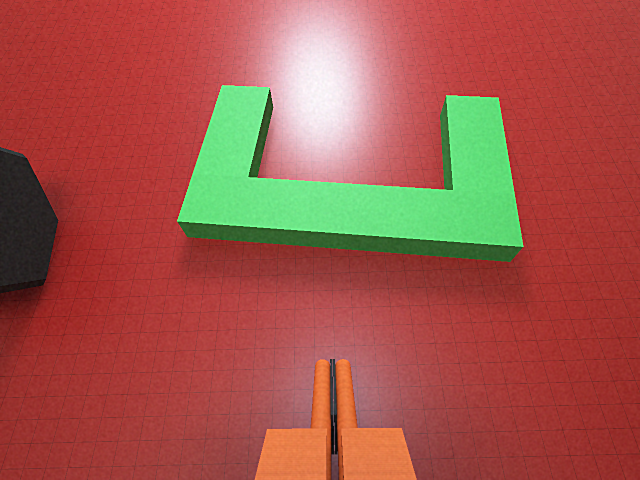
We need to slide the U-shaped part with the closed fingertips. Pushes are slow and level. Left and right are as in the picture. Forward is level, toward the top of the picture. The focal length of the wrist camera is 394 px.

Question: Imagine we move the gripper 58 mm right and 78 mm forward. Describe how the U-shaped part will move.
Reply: It slides, and turns counterclockwise by about 15° (seen from above).

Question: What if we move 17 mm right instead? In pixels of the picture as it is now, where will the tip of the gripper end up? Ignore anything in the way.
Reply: [375, 374]

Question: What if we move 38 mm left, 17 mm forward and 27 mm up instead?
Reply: [228, 312]
